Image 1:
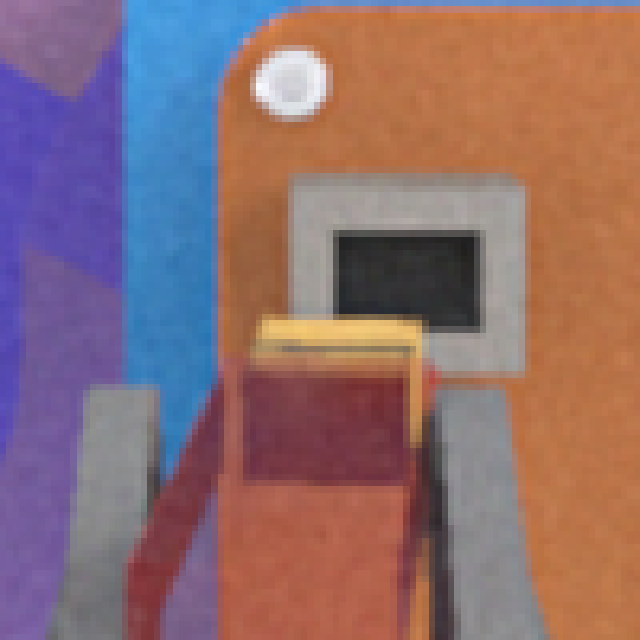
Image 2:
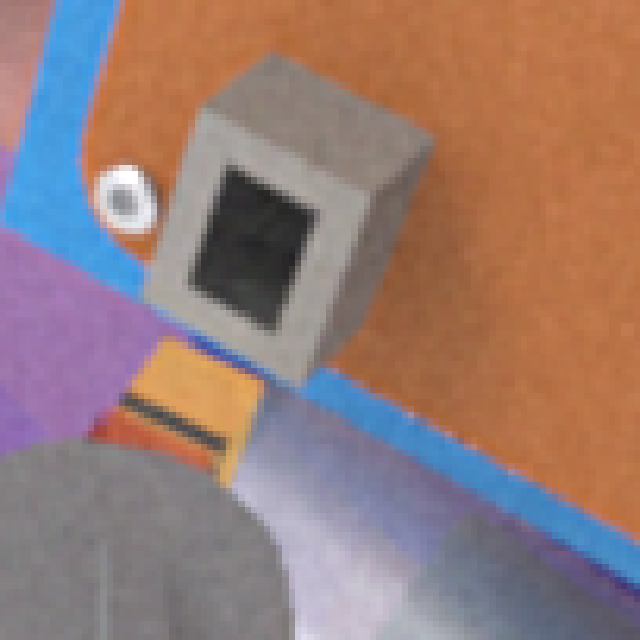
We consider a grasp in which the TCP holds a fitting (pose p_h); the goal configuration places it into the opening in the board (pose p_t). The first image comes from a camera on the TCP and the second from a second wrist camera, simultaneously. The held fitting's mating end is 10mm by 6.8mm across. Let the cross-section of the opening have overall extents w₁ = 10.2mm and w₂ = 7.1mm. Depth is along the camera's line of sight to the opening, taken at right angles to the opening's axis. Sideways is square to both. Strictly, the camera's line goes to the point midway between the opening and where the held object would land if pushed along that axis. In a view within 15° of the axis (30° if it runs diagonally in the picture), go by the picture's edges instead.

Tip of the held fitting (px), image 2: [200, 412]
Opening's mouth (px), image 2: [251, 249]
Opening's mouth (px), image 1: [408, 282]
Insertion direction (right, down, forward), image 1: [0.00, -0.10, 1.00]
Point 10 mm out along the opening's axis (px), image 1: [415, 304]
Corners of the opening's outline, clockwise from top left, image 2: [226, 161], [319, 212], [275, 335], [185, 285]
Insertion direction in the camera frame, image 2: [0.51, -0.42, 0.75]
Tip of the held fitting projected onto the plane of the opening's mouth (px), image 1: [340, 339]
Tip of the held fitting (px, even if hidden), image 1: [344, 369]
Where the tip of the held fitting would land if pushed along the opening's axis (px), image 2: [282, 333]

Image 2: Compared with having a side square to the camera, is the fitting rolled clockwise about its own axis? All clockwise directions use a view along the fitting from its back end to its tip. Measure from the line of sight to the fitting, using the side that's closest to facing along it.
No
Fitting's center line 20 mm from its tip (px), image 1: [312, 472]
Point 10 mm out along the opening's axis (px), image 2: [179, 313]
